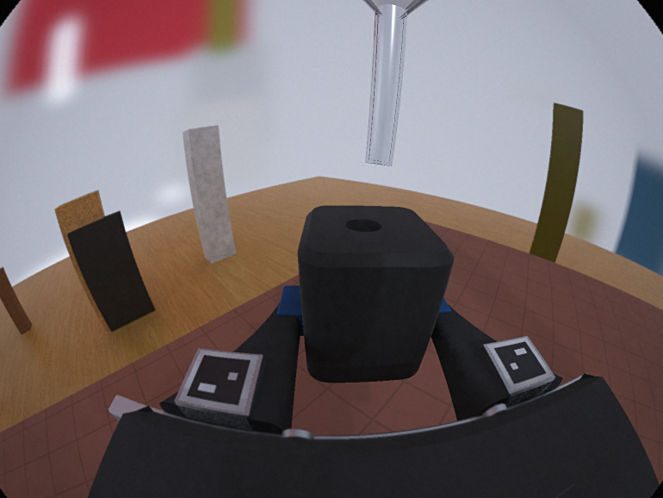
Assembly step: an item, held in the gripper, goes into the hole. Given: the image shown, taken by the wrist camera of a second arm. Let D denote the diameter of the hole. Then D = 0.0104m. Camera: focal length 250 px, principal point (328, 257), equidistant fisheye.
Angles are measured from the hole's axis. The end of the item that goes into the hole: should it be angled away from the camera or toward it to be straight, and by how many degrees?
Away from the camera, 5°
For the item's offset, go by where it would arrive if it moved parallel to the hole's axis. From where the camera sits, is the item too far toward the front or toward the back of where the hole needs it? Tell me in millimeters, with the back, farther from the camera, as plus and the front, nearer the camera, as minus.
-3.1 mm
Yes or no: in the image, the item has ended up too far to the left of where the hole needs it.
No
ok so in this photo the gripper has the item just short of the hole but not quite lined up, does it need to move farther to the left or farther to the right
farther to the left
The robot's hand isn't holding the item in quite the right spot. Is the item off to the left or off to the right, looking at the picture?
It's off to the right.
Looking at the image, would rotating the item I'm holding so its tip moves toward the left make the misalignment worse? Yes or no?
Yes
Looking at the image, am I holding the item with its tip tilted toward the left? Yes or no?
Yes
